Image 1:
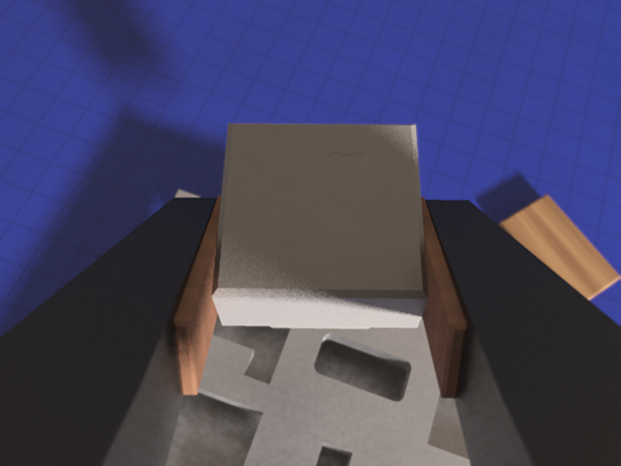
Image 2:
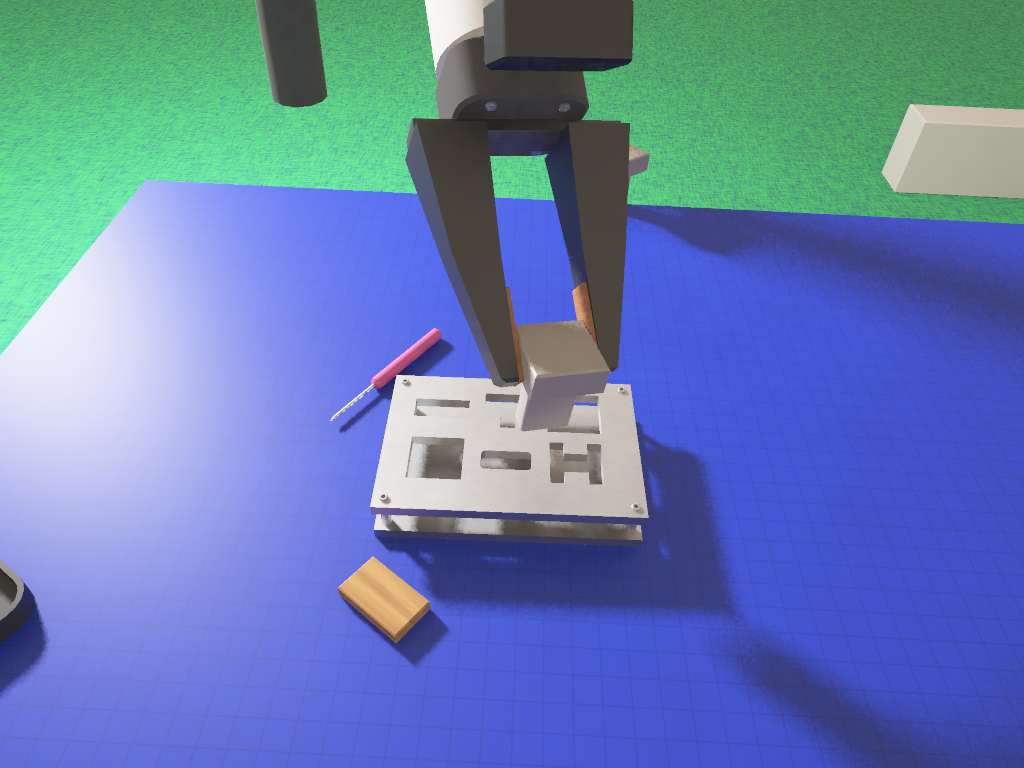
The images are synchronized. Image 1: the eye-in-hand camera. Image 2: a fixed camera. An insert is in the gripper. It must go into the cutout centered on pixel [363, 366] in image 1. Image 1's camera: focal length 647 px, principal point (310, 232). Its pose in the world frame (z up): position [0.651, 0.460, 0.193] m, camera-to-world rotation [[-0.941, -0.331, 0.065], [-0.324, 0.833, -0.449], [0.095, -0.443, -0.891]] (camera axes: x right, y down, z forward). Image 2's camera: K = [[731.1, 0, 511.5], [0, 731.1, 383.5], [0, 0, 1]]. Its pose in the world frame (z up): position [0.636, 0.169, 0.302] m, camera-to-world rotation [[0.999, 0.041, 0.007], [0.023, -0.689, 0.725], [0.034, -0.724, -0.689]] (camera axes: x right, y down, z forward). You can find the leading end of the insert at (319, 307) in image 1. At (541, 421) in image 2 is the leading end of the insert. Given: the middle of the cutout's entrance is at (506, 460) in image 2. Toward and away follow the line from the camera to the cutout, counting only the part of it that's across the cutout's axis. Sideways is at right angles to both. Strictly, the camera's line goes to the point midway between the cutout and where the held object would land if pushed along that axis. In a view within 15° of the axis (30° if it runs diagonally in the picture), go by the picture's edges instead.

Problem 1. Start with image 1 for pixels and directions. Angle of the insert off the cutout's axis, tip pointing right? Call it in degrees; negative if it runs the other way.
+6
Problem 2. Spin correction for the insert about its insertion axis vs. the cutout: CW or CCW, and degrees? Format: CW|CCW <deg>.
CW 18
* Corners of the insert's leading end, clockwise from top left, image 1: (272, 289), (367, 291), (368, 326), (271, 325)
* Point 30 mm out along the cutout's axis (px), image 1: (385, 332)
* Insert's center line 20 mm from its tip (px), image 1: (320, 271)
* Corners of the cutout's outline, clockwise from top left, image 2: (481, 450), (531, 452), (531, 470), (480, 468)
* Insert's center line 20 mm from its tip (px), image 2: (549, 391)
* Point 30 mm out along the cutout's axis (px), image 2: (507, 418)
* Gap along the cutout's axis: 29 mm
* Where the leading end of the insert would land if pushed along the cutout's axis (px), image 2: (537, 462)
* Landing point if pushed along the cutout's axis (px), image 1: (308, 344)
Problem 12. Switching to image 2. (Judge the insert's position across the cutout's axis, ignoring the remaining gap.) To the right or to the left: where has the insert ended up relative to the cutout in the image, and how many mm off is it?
To the right, 16 mm
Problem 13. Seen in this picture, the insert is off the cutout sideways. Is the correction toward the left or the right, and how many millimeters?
Toward the left, 16 mm
